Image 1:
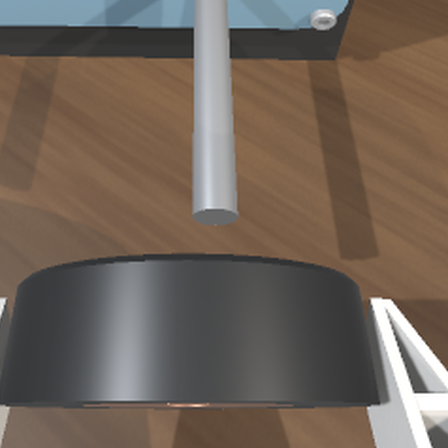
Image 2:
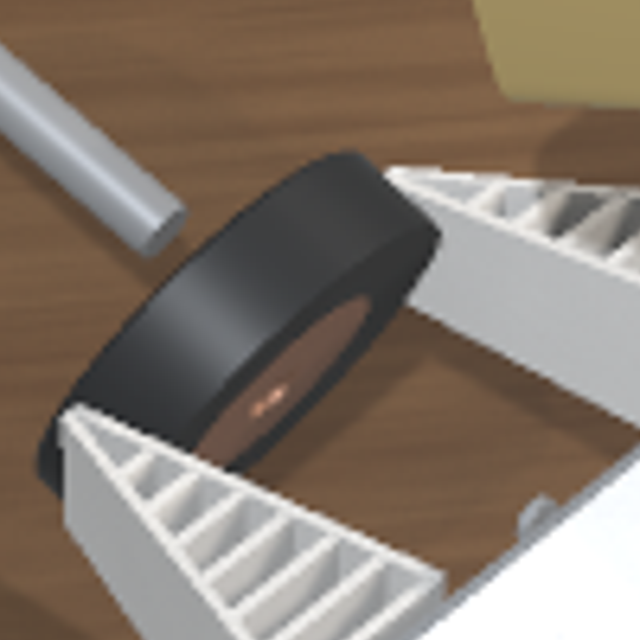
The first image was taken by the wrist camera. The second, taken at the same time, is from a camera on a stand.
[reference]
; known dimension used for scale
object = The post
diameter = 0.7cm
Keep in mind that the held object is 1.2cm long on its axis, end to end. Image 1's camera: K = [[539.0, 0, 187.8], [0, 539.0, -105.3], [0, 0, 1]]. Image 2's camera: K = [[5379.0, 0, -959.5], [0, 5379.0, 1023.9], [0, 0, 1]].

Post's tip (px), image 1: (215, 217)
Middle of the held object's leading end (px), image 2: (194, 314)
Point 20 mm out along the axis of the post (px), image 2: (299, 350)
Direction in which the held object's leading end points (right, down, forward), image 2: [-0.65, -0.71, 0.25]
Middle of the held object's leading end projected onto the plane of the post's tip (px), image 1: (189, 221)
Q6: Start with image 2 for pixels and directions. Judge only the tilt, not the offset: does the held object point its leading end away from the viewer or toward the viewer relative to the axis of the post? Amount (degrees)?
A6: Toward, 5°
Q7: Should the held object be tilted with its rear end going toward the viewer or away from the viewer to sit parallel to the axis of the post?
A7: Toward
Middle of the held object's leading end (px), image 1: (188, 289)
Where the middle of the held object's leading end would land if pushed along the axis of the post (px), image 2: (135, 262)
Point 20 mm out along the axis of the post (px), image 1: (218, 391)
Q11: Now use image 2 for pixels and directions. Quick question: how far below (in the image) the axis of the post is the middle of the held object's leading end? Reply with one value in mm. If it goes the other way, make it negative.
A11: 4.5
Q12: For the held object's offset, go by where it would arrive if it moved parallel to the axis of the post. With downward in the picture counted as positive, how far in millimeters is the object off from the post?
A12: +4.5 mm
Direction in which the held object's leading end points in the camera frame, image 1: [0.00, -0.72, 0.70]
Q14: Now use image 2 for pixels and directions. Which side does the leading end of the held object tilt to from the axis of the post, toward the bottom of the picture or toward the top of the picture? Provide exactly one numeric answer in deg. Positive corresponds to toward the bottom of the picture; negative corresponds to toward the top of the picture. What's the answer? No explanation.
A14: -2
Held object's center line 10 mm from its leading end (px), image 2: (259, 377)
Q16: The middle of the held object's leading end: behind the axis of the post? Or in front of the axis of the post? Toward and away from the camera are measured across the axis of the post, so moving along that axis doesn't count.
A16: In front
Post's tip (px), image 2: (165, 232)
